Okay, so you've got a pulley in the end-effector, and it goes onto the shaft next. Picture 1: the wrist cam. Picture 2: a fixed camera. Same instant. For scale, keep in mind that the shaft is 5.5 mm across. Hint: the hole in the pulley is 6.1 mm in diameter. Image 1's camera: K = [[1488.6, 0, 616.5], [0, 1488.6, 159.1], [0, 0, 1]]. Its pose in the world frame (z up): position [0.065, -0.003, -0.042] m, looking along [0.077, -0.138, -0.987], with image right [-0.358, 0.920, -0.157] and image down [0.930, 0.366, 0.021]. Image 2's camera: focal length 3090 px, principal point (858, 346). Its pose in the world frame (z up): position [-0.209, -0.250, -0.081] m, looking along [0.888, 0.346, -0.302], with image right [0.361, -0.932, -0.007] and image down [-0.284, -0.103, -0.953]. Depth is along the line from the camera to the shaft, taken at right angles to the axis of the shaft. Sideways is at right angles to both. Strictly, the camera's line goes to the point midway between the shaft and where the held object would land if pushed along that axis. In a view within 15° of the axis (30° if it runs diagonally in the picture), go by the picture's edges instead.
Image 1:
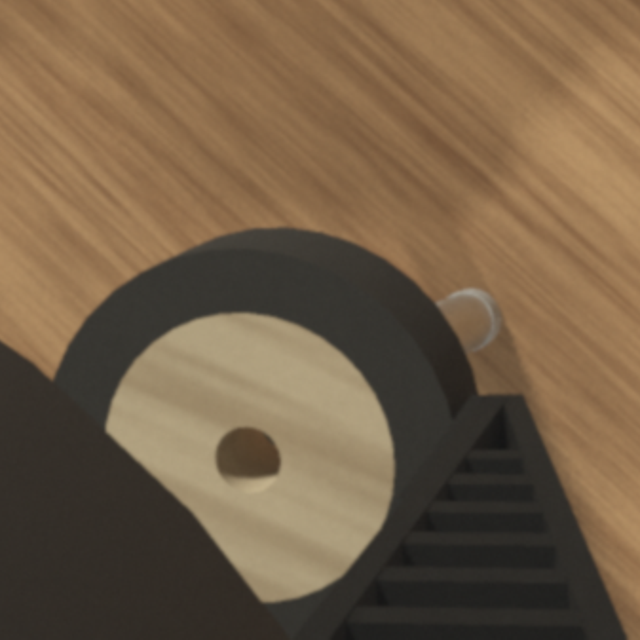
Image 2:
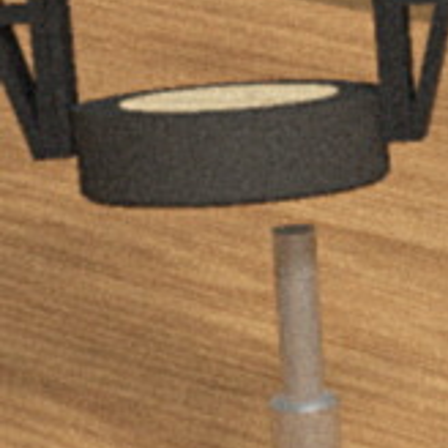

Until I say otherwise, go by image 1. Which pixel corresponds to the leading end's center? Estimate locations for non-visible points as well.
(289, 420)

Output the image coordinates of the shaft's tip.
(253, 427)

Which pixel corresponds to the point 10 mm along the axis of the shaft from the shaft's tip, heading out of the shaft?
(211, 449)

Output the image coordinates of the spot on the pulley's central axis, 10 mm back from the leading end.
(252, 455)

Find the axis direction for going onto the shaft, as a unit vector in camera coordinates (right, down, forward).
[0.16, -0.02, 0.99]

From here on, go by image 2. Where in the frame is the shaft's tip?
(293, 229)

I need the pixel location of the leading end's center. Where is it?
(237, 186)

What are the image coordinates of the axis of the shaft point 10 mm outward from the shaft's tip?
(288, 152)

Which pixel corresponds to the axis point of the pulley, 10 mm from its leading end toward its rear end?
(230, 106)

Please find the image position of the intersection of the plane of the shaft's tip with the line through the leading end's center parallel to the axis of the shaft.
(240, 234)

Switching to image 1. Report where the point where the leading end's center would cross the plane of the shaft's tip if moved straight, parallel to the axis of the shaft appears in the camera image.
(312, 409)

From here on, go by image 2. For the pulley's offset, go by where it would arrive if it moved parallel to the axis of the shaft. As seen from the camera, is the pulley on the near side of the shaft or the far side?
near

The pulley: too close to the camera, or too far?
Too close

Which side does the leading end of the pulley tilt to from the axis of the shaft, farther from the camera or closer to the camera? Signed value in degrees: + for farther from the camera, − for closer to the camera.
-7

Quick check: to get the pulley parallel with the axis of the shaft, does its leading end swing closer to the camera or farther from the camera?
Farther
